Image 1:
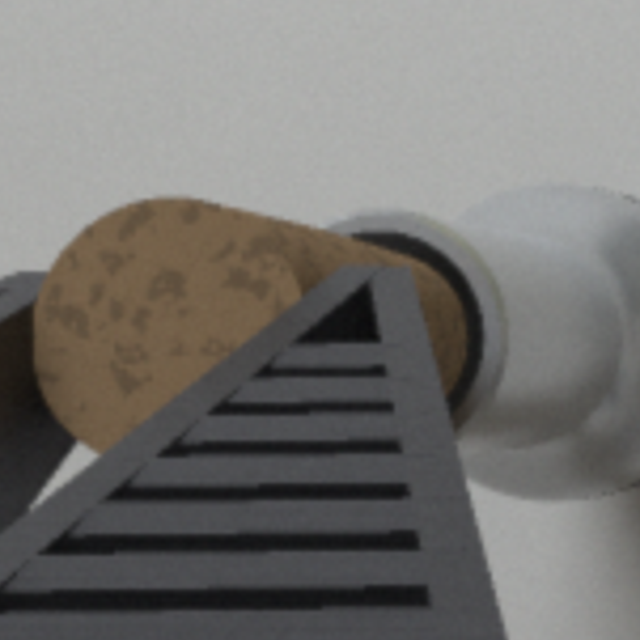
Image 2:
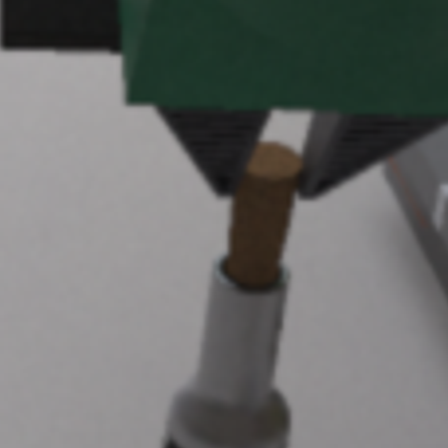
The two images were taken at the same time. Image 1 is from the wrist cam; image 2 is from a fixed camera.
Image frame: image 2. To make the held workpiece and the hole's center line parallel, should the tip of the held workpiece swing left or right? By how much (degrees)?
0°
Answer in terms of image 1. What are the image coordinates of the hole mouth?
(377, 338)
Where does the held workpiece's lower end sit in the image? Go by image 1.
(380, 339)
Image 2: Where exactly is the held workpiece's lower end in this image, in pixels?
(252, 269)
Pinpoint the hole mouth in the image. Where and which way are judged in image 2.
(251, 270)
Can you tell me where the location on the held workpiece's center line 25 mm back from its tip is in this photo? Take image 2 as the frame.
(268, 163)
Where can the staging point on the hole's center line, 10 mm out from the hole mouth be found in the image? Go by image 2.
(257, 228)
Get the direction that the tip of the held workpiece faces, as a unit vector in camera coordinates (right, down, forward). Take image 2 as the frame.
[-0.09, 0.80, 0.60]
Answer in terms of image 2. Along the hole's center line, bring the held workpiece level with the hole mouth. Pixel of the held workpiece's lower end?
(252, 270)
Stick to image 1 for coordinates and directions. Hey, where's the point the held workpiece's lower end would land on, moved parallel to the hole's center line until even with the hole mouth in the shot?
(381, 339)
